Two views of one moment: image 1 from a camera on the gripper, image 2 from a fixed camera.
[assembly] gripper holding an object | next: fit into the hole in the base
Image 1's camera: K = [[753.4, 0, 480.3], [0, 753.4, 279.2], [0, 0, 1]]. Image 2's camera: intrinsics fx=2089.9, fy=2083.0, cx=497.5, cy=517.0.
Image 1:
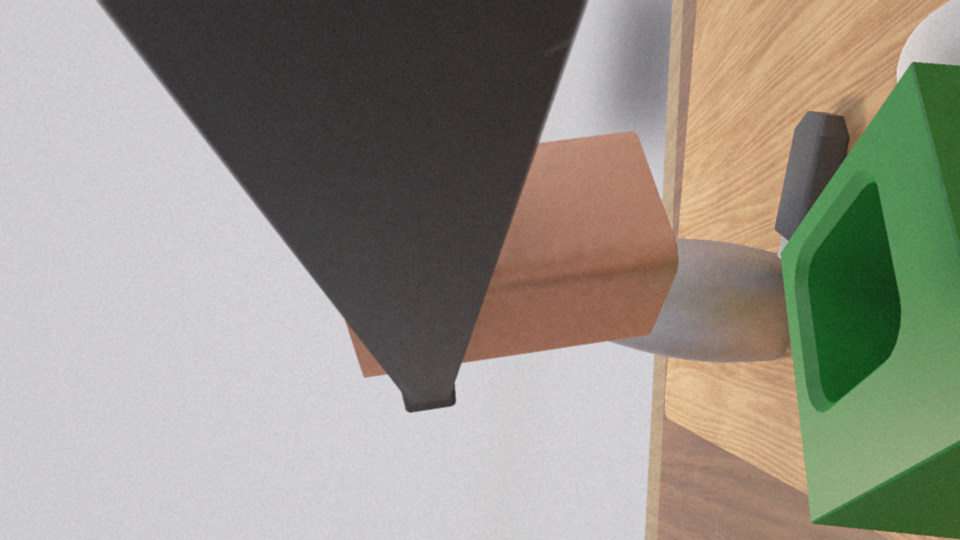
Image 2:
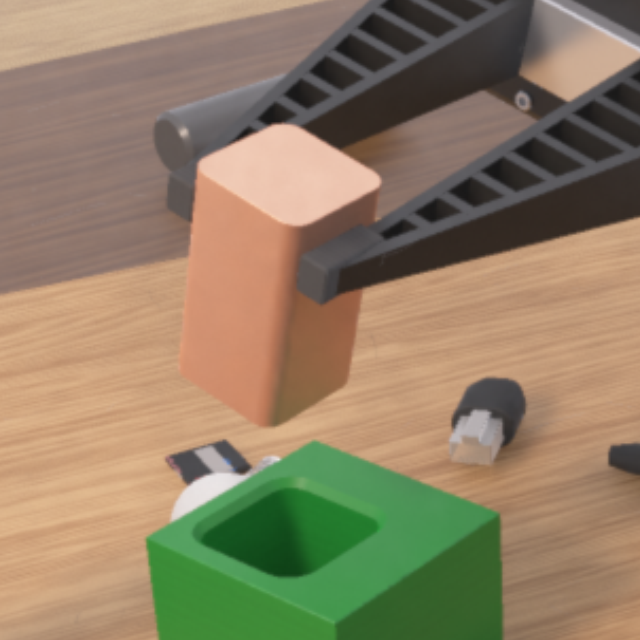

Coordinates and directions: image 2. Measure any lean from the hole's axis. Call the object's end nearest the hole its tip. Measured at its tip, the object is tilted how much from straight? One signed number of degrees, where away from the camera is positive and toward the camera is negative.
+11.5°

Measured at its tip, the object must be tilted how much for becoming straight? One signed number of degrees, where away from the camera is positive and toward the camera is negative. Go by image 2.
-11.5°

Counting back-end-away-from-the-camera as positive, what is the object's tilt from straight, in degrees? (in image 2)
-11.5 degrees

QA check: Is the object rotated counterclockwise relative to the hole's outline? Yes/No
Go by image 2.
Yes

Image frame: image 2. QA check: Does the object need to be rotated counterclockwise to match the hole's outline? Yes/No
No

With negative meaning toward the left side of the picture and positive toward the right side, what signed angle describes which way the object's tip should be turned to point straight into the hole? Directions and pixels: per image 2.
+9.9°

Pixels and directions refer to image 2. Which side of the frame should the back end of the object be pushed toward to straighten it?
Left

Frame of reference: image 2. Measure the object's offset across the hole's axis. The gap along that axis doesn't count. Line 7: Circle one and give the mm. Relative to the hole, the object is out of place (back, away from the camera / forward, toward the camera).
Back, away from the camera, 6.8 mm

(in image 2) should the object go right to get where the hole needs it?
yes

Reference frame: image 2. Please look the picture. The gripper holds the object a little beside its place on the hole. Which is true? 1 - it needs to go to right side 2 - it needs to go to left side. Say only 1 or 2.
1
